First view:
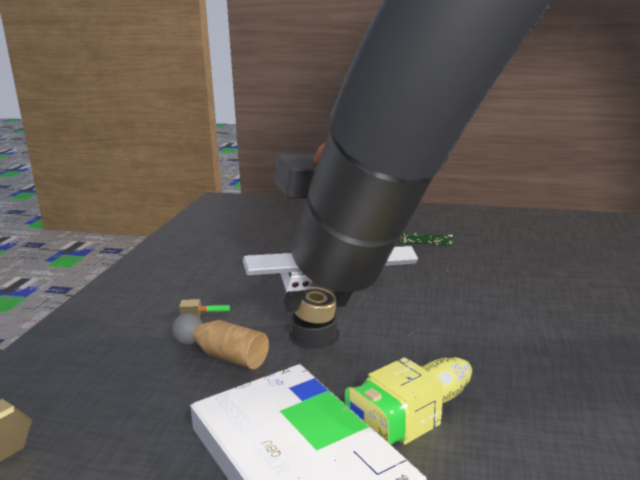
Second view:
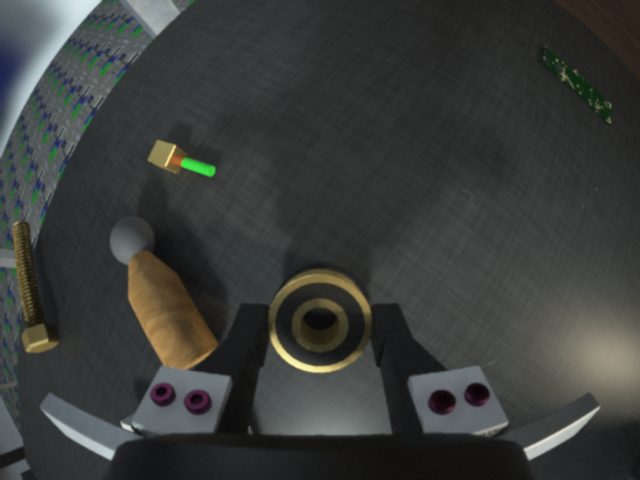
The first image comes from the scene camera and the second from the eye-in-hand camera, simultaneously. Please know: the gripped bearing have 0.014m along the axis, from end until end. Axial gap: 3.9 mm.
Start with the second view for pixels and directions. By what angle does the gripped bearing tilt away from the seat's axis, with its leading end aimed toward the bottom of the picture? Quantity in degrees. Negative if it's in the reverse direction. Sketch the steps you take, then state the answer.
Leading end at (320, 314)
10 mm back along its center line: (320, 322)
If it were straight, that would be at (315, 319)
The difference has a component of 3.3 px toward the bottom of the picture
At about 3.12 px/mm, that's 3.3 / 3.12 = 1.1 mm
Its rear end leans asin(1.1 / 10) = 6° that way, so its leading end points toward the top of the picture
Answer: -6

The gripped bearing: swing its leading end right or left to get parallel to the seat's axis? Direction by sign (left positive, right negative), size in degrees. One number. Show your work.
Leading end at (320, 314)
10 mm back along its center line: (320, 322)
If it were straight, that would be at (315, 319)
The difference has a component of 4.1 px right
At about 3.2 px/mm, that's 4.1 / 3.2 = 1.3 mm
Its rear end leans asin(1.3 / 10) = 7° that way, so its leading end points left
Answer: -7

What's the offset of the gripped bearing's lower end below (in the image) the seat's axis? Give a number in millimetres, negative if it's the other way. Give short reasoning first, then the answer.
Leading end at (320, 314), seat at (317, 317)
Gap along the axis ≈ 3.9 mm
Pushed straight in, it lands at (321, 312)
Its miss has a component of 5.6 px toward the top of the picture
Scale that way ≈ 2.69 px/mm
Offset = 5.6 / 2.69 = 2.1 mm
Answer: -2.1

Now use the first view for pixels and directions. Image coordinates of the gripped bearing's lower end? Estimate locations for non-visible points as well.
(314, 311)

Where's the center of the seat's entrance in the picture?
(313, 317)

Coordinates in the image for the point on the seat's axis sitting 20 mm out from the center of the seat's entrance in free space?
(313, 295)

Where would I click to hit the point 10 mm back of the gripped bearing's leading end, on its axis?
(315, 301)

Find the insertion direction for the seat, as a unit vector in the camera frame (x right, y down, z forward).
[0.02, 0.93, 0.37]

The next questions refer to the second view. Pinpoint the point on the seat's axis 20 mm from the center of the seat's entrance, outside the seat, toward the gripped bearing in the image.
(308, 330)

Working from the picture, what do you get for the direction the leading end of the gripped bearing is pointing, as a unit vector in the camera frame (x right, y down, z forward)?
[0.00, 0.00, 1.00]

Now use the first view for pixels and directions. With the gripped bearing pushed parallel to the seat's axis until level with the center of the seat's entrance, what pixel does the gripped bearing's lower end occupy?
(314, 316)

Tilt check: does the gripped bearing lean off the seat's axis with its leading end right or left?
left

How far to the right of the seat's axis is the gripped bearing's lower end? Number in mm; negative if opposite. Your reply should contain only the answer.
0.5
